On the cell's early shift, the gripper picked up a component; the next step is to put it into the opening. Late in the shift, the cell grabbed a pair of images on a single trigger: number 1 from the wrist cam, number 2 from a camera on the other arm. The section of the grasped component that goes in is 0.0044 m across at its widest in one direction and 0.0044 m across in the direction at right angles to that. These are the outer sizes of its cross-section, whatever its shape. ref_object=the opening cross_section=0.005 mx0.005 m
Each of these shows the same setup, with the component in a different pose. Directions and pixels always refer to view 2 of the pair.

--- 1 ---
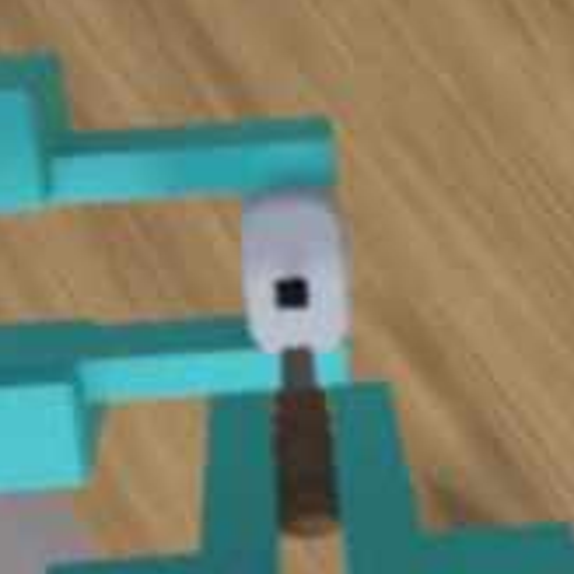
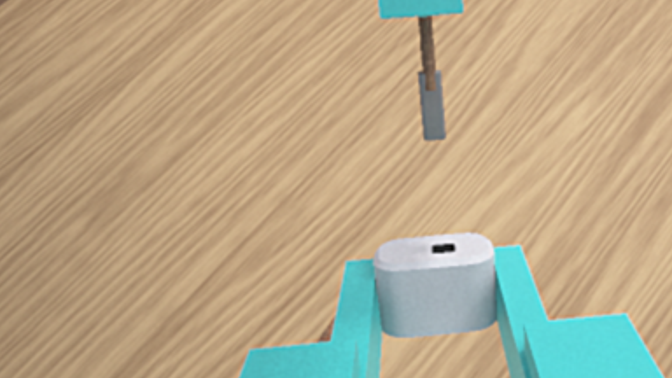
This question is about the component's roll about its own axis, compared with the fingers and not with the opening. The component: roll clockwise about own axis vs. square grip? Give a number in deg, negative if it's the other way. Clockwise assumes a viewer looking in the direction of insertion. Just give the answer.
0.0
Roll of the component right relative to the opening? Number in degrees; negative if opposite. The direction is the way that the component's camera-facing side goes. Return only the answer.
0.0
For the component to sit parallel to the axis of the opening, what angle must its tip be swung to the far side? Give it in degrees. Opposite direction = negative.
0.0
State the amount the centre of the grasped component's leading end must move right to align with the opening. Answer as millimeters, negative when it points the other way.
0.0
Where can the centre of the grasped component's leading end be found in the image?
(434,137)

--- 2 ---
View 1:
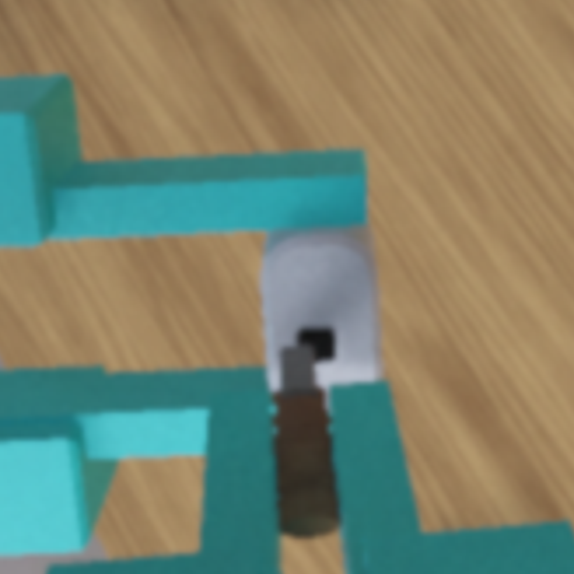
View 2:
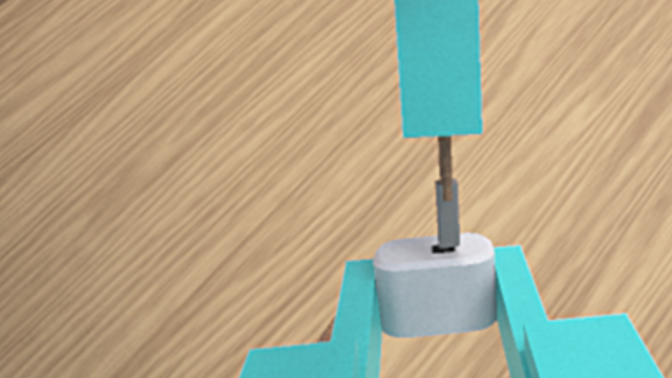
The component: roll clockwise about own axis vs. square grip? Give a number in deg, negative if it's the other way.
0.0
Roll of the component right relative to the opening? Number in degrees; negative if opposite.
0.3
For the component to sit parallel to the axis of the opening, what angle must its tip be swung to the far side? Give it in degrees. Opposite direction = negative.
2.8
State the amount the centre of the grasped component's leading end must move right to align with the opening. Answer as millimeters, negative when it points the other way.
-1.2
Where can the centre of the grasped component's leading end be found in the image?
(449,243)

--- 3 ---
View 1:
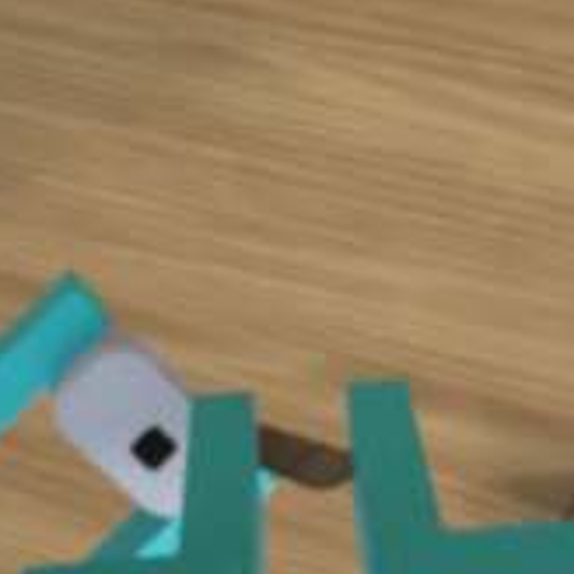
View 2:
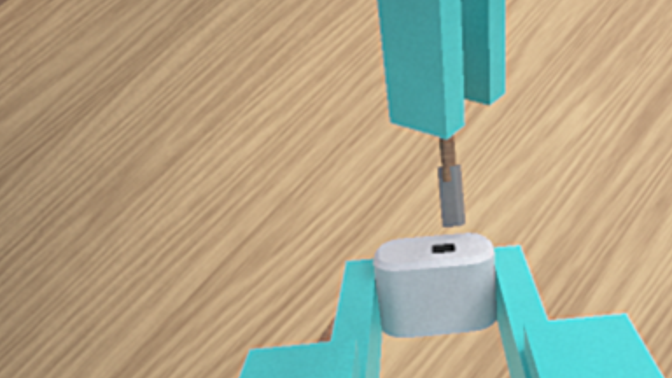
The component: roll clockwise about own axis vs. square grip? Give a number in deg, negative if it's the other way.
-20.5
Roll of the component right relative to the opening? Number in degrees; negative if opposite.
-20.5
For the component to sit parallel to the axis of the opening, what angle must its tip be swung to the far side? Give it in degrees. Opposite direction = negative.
12.5
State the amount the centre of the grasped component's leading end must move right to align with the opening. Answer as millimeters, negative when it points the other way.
-2.6
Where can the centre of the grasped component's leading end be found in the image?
(454,225)

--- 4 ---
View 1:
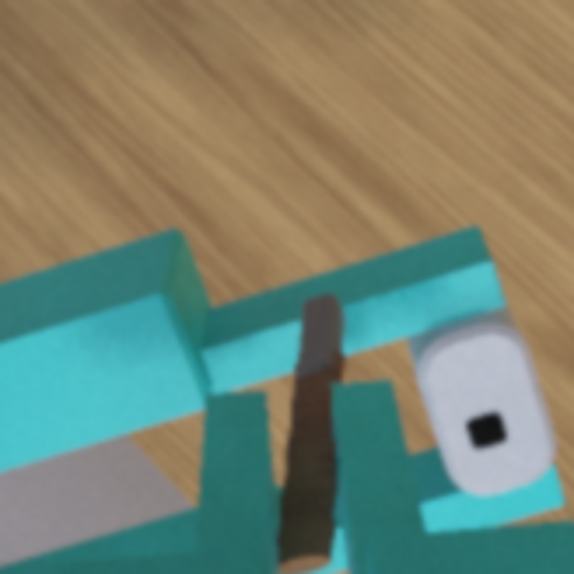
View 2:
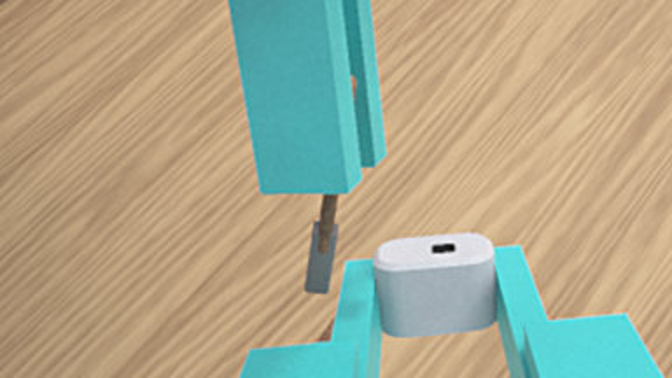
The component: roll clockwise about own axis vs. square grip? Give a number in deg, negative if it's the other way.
-19.6
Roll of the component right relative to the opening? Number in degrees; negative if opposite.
3.9
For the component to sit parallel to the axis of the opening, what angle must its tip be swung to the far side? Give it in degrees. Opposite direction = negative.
-12.8
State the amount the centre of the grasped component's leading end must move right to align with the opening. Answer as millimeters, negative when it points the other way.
24.8
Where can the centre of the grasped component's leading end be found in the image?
(316,286)

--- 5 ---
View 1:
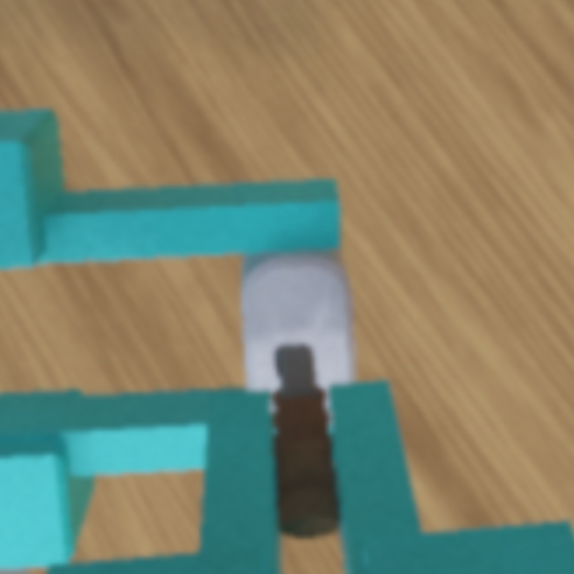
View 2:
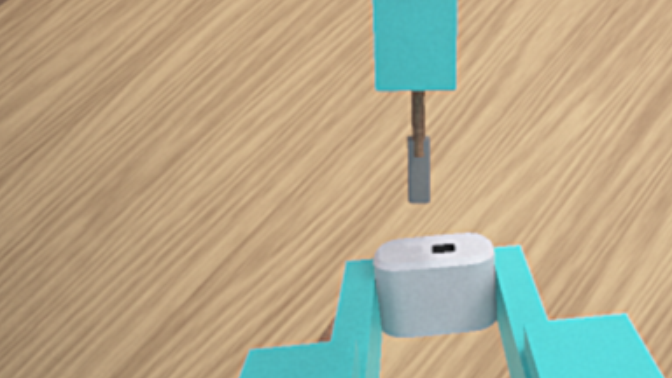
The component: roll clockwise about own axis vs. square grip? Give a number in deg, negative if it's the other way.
1.4
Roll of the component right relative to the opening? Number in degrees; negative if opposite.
-0.2
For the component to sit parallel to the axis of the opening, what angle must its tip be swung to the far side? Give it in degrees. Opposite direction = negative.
-0.5
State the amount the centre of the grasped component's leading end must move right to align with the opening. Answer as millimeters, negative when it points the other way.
4.0
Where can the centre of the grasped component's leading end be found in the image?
(419,200)
